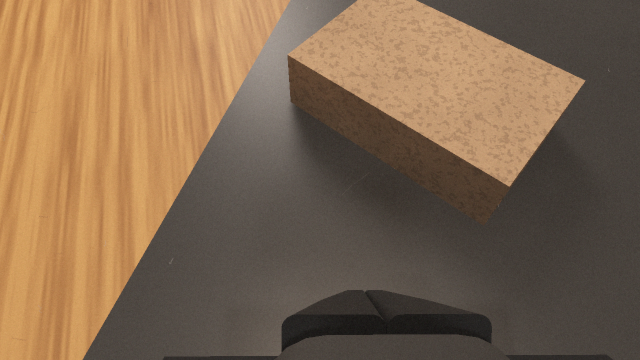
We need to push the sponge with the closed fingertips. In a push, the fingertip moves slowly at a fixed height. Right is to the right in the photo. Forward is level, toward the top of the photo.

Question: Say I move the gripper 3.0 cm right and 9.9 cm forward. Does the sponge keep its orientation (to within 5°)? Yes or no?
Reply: Yes

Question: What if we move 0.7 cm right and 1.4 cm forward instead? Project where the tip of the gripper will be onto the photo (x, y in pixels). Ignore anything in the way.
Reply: (381, 274)

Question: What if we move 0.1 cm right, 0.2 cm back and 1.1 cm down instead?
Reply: (364, 329)

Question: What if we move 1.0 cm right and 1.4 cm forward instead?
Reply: (390, 274)

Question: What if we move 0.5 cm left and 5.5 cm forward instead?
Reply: (344, 177)
